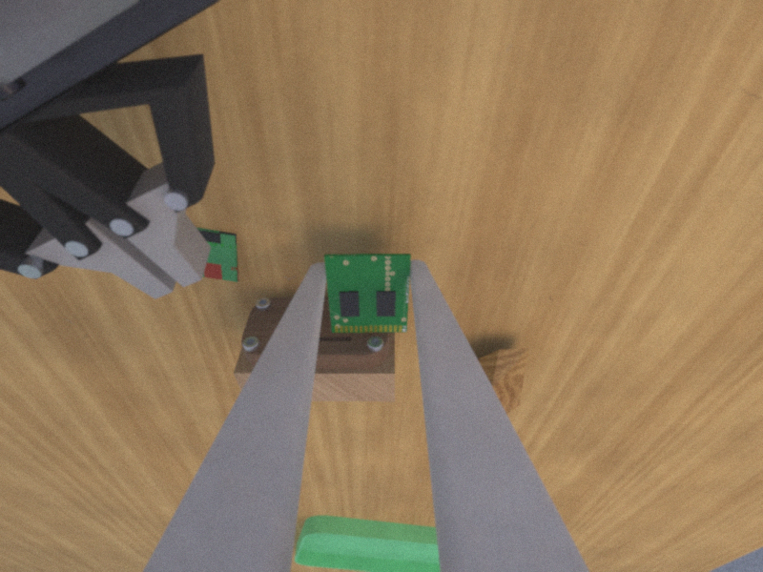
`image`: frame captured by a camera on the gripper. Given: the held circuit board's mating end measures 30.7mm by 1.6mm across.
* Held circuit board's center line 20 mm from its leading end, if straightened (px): (367, 297)
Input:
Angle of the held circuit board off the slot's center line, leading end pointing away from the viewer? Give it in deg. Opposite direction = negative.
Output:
-4
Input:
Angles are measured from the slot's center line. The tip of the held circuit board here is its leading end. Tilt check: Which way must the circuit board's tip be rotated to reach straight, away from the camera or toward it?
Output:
The tip must be rotated 4° away from the camera.
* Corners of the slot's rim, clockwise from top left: (276, 336), (351, 336), (351, 341), (275, 341)
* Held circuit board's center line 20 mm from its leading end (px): (368, 294)
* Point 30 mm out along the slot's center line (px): (302, 287)
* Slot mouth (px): (313, 339)
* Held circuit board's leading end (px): (369, 331)
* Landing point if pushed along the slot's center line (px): (369, 337)
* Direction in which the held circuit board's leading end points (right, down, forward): [0.00, 0.78, 0.63]
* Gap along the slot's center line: 0.37 cm
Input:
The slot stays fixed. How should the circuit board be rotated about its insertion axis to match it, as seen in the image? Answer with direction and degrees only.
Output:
clockwise 2 degrees
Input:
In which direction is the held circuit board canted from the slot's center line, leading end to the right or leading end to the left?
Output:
Left
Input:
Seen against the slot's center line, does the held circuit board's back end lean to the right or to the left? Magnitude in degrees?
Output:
2° right
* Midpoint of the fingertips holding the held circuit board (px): (368, 265)
